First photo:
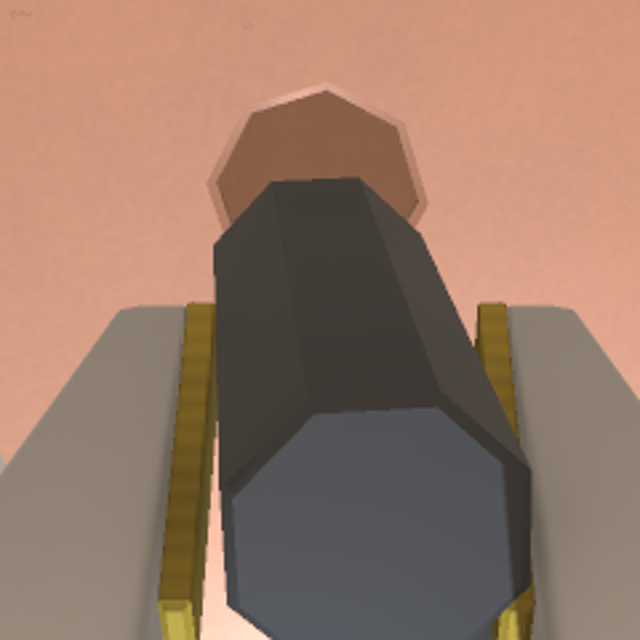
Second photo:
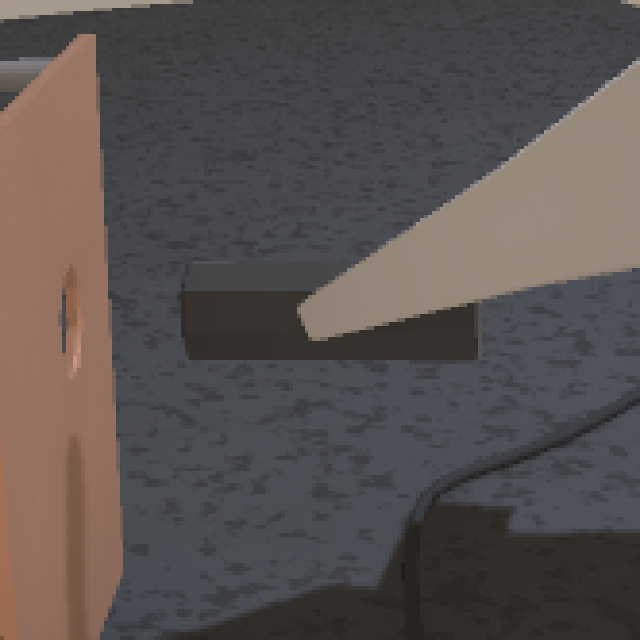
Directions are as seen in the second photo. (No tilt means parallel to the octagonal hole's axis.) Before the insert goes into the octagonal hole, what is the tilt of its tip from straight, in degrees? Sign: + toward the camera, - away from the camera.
-5°
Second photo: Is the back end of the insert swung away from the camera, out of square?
No
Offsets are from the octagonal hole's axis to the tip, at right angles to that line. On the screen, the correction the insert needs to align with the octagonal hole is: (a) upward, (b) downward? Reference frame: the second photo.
(b) downward
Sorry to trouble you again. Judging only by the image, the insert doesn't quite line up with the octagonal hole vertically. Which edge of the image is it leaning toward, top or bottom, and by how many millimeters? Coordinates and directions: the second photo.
Top, 1.7 mm
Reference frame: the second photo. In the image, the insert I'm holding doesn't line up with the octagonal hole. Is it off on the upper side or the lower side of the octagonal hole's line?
upper
